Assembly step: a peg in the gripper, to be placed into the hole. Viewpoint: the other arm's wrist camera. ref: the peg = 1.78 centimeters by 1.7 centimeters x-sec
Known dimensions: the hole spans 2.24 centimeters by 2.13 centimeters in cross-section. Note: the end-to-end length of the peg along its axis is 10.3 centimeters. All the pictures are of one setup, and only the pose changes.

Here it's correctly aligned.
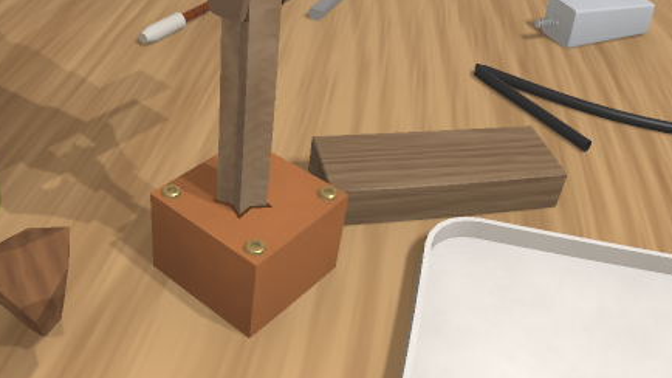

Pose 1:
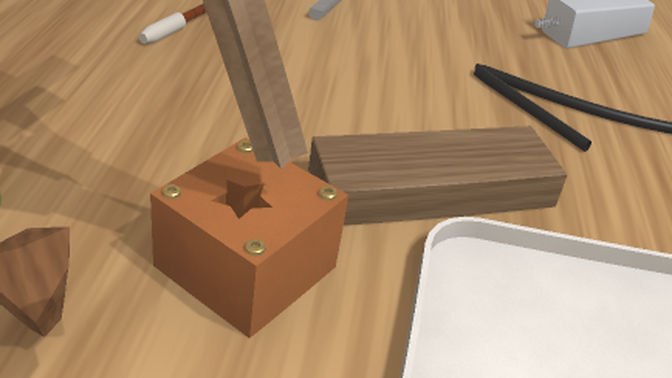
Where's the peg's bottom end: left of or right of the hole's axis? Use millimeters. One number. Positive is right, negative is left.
12.7

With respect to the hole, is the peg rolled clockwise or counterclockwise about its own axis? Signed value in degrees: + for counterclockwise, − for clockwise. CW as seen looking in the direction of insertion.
2

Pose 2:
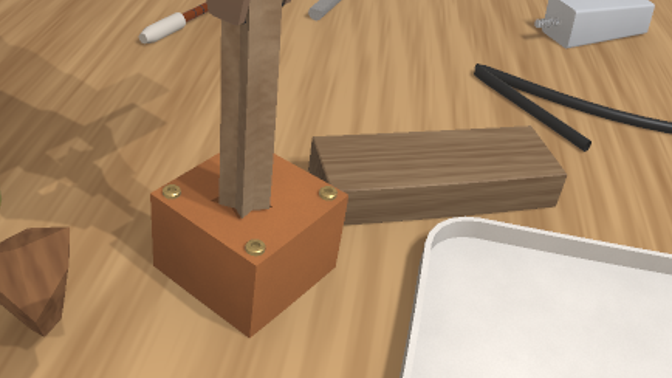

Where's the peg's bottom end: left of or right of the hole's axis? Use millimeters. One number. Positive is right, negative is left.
0.9

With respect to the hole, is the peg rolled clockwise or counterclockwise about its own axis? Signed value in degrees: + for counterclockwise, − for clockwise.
0

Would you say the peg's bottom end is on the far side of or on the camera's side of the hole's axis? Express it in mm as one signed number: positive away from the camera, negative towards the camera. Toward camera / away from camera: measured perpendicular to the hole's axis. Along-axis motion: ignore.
-3.4

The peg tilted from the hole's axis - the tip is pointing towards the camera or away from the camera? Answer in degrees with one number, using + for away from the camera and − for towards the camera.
0
